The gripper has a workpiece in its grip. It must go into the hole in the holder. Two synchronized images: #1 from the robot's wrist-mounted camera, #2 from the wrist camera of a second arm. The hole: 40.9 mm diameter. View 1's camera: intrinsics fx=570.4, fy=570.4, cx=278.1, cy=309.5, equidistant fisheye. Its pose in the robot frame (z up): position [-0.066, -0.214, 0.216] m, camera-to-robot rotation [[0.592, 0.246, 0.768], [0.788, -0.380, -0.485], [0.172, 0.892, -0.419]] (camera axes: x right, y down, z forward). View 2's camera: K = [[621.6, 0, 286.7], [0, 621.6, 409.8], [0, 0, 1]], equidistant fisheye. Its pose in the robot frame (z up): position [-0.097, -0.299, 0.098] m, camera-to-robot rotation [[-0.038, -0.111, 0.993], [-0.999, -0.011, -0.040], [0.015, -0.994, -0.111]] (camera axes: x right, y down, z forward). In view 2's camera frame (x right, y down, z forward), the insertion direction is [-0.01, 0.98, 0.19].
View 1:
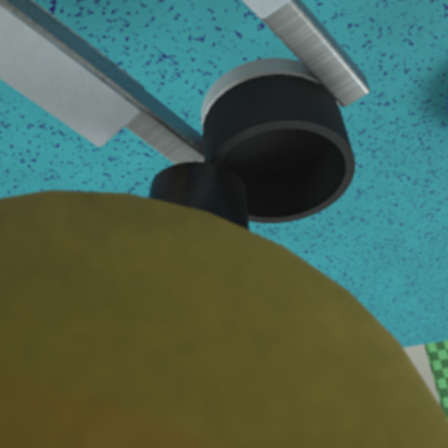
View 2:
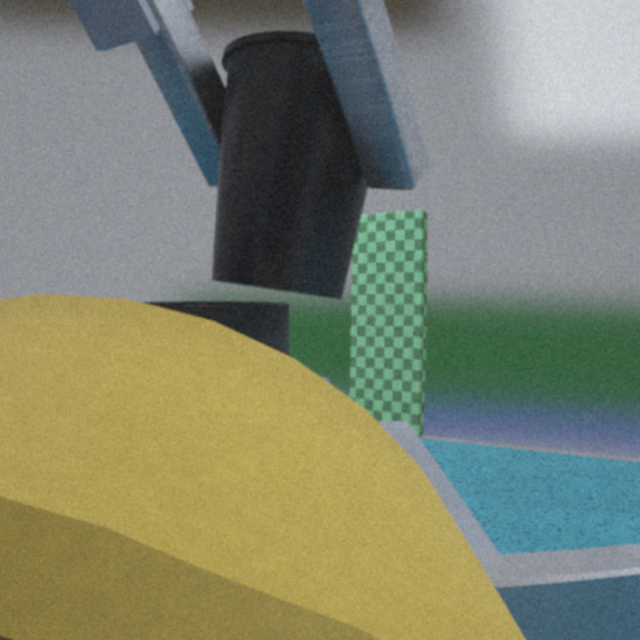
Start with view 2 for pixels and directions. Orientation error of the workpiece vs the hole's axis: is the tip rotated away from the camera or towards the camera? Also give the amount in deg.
0 deg
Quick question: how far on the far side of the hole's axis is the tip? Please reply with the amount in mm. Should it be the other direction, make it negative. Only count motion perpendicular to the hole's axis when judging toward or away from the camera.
-17.5
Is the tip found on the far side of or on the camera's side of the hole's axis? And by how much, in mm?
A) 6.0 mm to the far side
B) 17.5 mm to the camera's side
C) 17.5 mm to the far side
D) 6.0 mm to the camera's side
B
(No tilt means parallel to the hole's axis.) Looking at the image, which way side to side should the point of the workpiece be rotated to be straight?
Right
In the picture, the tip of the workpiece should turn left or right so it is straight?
right
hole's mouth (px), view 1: (281, 176)
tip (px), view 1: (197, 191)
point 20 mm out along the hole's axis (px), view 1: (290, 227)
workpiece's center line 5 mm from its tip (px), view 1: (197, 204)
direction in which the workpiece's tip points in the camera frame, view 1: [-0.03, -0.91, 0.41]
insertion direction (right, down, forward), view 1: [-0.13, -0.87, 0.48]
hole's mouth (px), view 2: (195, 302)
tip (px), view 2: (276, 289)
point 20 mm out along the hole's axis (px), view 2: (195, 223)
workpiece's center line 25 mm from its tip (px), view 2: (293, 179)
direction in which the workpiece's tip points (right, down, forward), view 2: [-0.15, 0.97, 0.17]
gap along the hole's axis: 3.4 mm
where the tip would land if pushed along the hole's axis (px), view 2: (276, 304)
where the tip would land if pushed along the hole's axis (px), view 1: (197, 183)
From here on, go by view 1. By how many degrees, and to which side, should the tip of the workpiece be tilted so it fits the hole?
6° to the left
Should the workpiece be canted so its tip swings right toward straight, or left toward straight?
Left
